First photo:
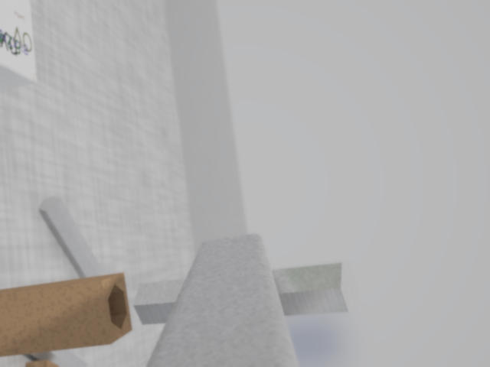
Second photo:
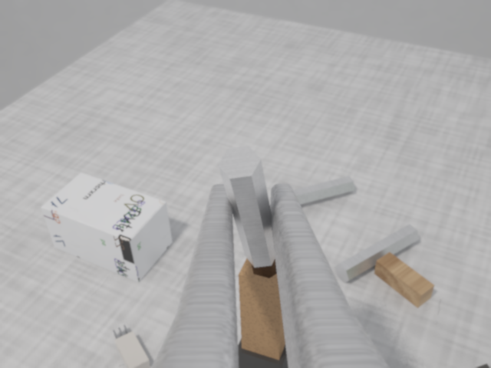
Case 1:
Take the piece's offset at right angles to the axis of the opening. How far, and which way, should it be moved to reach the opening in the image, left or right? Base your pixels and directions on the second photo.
1 mm right
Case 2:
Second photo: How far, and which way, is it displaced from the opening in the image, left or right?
1 mm left
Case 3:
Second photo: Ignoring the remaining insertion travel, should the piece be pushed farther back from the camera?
Yes.
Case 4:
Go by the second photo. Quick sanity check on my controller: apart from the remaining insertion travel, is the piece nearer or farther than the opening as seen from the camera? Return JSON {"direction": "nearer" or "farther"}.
{"direction": "nearer"}
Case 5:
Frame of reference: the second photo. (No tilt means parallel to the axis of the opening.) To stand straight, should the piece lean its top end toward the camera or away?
away
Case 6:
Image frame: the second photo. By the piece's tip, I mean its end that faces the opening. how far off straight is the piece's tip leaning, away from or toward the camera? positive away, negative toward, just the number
+16°
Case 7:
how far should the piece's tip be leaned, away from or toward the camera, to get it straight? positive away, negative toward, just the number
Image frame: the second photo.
-16°
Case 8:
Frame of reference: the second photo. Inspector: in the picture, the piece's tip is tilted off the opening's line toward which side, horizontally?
Right
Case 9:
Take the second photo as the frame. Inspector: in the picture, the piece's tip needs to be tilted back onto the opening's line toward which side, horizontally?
Left
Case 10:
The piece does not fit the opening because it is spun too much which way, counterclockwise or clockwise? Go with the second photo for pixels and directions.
counterclockwise
